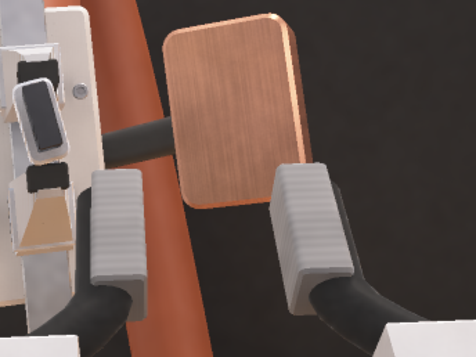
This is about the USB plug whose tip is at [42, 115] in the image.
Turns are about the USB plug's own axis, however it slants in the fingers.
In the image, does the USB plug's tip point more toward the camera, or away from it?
Toward
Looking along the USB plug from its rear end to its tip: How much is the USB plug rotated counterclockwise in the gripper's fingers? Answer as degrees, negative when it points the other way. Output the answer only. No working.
-10
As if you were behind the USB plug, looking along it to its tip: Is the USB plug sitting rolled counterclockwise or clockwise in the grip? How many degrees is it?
Clockwise, 10 degrees
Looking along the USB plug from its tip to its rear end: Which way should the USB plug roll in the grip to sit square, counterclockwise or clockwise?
Clockwise
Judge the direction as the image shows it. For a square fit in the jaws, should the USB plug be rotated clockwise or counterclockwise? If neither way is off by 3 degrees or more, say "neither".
Clockwise
